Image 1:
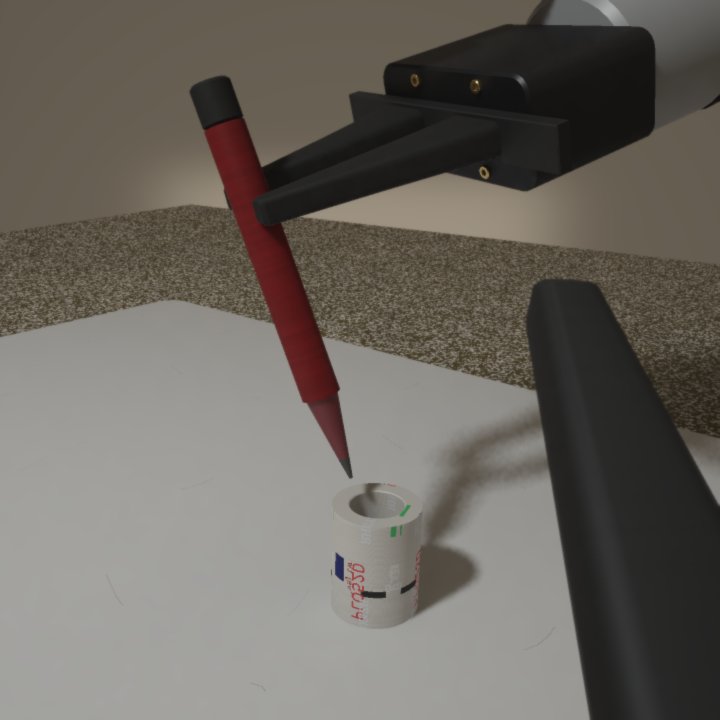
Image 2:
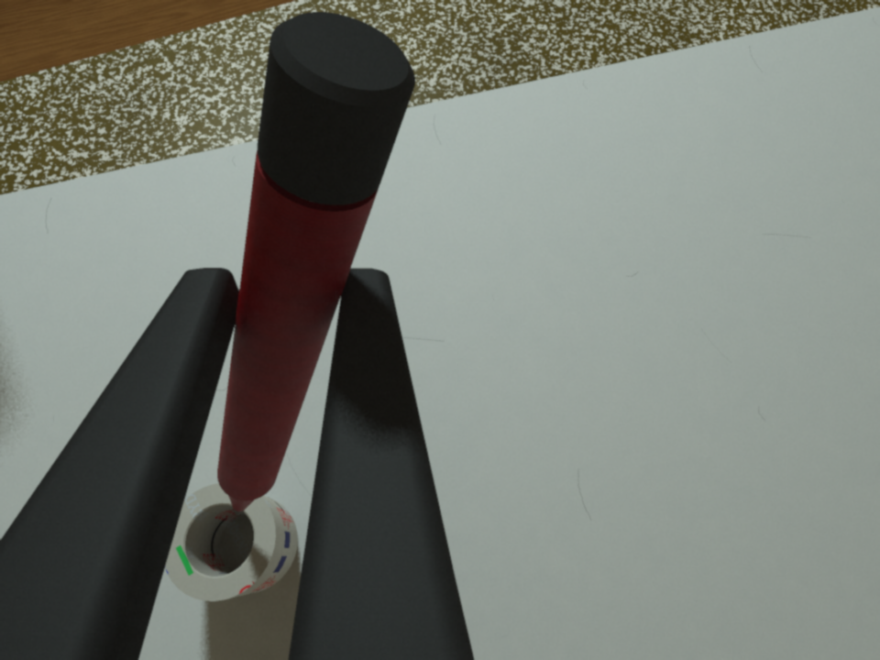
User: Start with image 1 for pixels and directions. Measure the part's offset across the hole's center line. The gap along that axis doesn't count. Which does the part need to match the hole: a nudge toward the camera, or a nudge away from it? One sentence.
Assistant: It needs a nudge toward the camera.
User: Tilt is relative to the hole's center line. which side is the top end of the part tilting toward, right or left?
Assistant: left
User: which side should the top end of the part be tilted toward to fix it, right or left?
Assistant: right
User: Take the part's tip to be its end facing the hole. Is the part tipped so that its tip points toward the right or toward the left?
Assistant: Its tip points toward the right.
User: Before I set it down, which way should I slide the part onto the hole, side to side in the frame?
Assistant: Right
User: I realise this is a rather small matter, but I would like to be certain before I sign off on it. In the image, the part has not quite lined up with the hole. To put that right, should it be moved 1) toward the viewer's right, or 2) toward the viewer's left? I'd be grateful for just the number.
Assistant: 1
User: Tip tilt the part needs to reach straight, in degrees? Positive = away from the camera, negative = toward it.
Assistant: +6°
